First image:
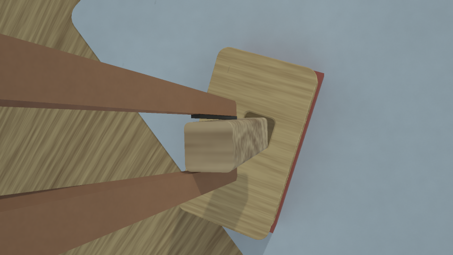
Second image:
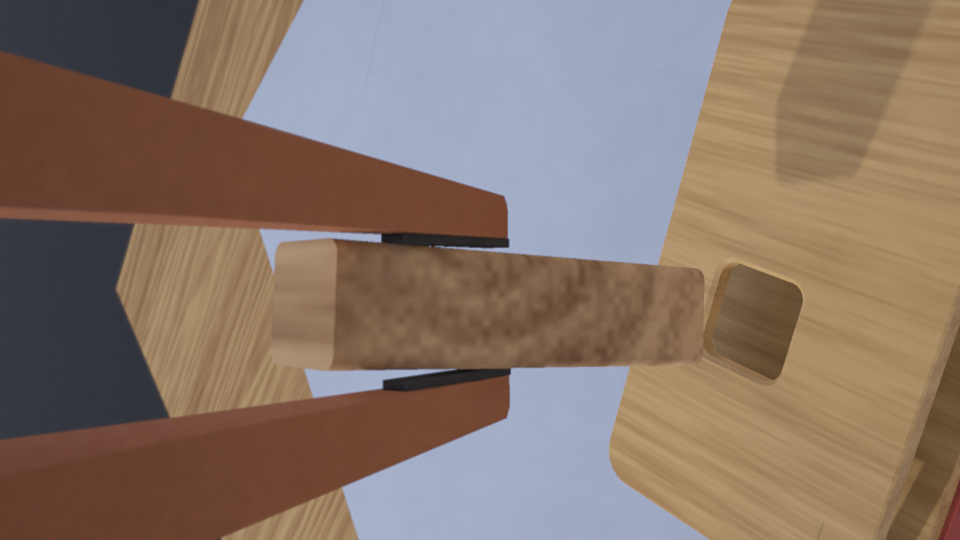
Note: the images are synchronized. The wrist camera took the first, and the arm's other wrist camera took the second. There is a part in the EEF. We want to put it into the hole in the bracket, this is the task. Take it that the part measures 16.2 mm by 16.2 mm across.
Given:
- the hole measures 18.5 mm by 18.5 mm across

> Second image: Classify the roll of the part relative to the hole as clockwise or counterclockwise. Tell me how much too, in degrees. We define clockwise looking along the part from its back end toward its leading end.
Counterclockwise, 18°
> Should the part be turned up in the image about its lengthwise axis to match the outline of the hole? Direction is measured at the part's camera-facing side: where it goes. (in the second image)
No
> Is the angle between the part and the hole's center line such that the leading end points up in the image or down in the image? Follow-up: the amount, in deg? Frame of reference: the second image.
0°
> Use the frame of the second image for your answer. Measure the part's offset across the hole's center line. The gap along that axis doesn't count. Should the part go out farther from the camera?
No
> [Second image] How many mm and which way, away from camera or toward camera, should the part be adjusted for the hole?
1.9 mm toward the camera.
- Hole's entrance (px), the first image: (255, 130)
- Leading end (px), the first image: (251, 133)
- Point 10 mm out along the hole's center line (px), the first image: (252, 131)
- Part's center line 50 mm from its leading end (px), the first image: (224, 141)
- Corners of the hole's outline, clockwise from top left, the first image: (245, 110), (276, 120), (266, 151), (236, 141)
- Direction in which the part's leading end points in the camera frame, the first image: [0.27, -0.05, 0.96]
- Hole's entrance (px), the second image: (747, 320)
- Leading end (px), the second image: (665, 315)
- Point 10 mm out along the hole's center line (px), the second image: (713, 319)
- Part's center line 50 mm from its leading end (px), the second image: (428, 308)
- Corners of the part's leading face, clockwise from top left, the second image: (631, 269), (704, 267), (702, 366), (629, 360)
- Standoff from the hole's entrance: 20.6 mm
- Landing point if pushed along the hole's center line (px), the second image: (739, 318)
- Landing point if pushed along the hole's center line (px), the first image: (259, 131)
